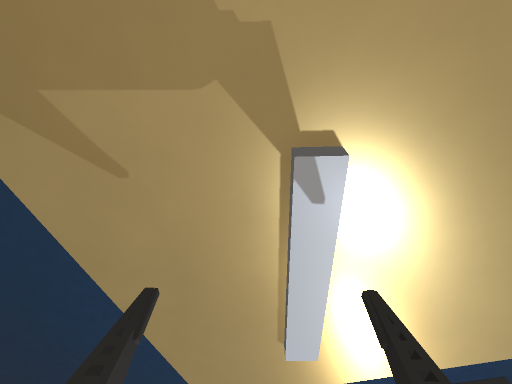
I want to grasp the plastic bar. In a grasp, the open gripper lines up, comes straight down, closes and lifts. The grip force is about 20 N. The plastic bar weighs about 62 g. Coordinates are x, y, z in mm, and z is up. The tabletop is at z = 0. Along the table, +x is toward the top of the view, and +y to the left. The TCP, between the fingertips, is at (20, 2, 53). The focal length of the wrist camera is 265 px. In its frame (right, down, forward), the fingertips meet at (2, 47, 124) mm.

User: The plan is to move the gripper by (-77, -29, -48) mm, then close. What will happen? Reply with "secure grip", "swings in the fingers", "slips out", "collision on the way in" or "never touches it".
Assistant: secure grip

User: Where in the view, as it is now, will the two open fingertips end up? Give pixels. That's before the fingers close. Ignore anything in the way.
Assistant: (235, 308) and (359, 310)

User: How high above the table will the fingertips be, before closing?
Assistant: 6 mm
